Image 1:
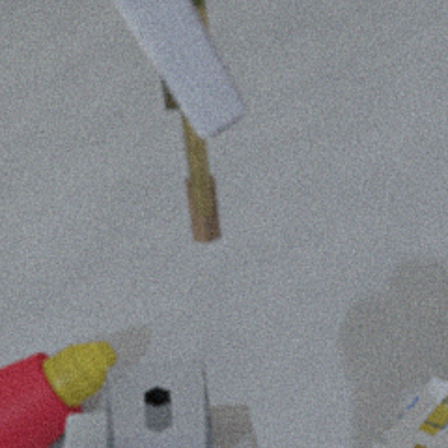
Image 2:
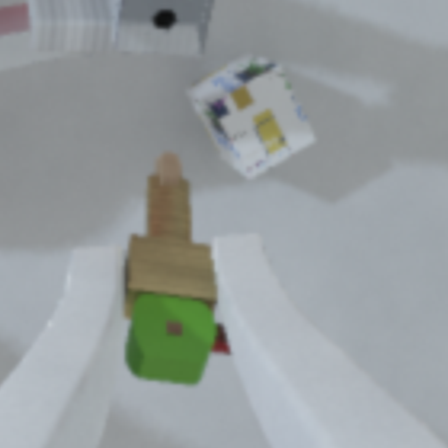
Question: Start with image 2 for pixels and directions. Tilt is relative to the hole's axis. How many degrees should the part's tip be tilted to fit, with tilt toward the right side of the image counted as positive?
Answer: -2.7°
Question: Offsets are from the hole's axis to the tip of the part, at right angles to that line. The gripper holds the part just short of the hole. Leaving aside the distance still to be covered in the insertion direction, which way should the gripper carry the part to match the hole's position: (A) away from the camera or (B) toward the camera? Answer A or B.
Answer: B
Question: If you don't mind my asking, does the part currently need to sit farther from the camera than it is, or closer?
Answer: closer
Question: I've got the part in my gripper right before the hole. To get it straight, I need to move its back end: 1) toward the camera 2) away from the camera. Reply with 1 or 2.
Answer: 2
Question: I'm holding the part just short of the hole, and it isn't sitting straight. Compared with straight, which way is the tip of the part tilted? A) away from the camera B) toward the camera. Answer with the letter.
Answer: A
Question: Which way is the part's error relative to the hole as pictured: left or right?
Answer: Left
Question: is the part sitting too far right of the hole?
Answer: no
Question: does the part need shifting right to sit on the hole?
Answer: yes
